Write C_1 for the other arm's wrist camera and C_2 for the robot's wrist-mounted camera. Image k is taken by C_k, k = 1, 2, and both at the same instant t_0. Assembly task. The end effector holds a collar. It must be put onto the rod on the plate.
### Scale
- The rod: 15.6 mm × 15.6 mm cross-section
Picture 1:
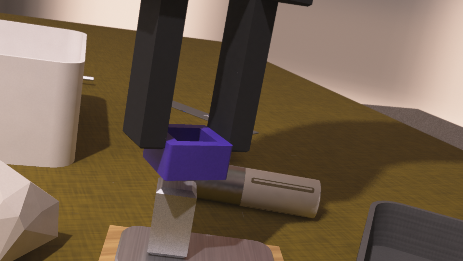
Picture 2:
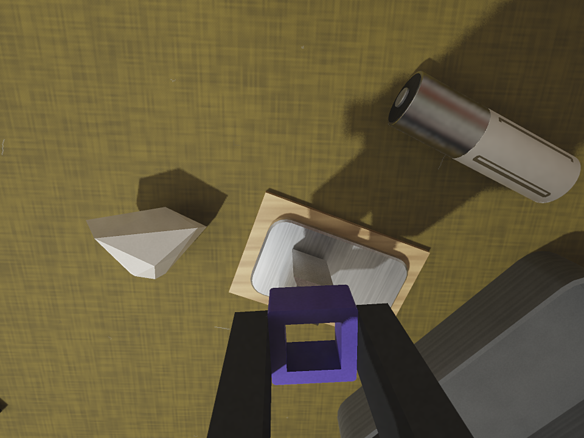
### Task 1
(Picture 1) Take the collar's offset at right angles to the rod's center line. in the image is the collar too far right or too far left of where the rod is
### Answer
too far right
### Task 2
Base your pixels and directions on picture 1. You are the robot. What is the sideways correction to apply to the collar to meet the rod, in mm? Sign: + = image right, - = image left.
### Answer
-1.4 mm
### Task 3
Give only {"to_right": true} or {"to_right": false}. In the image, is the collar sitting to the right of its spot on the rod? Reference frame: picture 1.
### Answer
{"to_right": true}
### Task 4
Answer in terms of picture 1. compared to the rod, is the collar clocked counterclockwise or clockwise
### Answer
counterclockwise
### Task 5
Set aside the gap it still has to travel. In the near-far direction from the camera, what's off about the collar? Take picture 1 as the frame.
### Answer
It's too near the camera.
